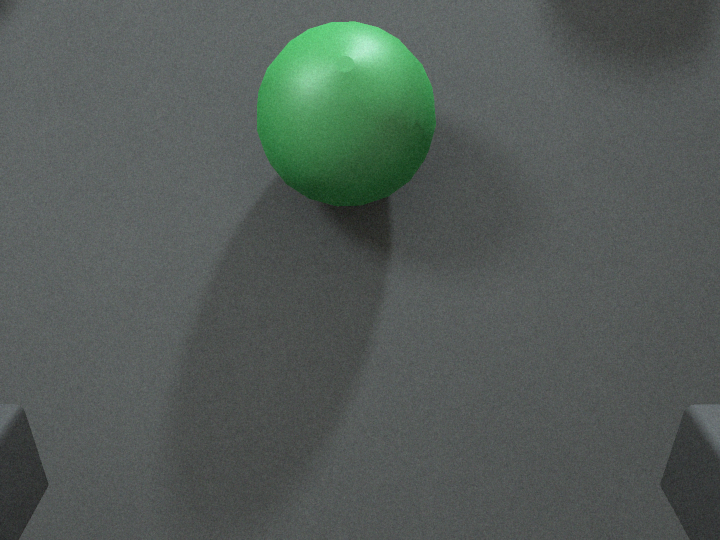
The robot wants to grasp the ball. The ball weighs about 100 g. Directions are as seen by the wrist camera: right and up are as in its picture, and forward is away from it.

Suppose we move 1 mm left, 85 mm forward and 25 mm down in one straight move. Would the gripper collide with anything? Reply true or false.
false

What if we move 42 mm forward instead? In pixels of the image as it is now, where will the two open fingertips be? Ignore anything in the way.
(130, 396) and (582, 396)

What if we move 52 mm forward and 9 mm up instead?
(145, 352) and (567, 353)
